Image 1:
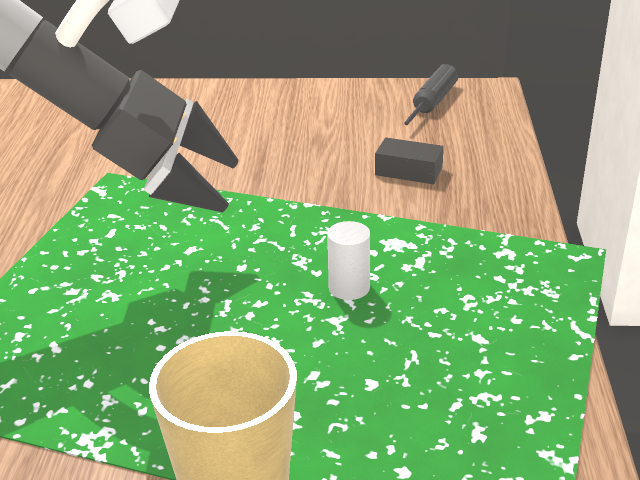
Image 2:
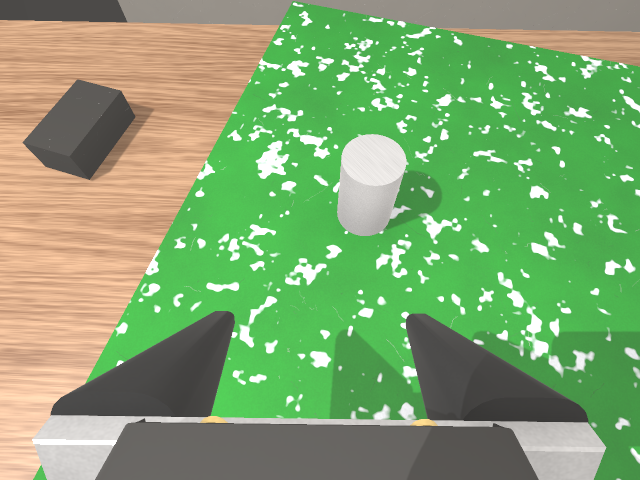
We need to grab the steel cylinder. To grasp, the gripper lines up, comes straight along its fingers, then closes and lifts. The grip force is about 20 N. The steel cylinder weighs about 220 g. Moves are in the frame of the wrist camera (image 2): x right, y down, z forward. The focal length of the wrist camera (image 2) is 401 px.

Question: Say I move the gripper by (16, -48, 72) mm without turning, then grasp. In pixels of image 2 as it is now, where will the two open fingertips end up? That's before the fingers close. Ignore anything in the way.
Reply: (300, 186) and (406, 188)

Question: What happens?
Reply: It's held firmly, and lifts cleanly.

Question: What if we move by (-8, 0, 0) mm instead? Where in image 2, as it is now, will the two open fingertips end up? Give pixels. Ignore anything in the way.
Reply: (206, 319) and (377, 321)
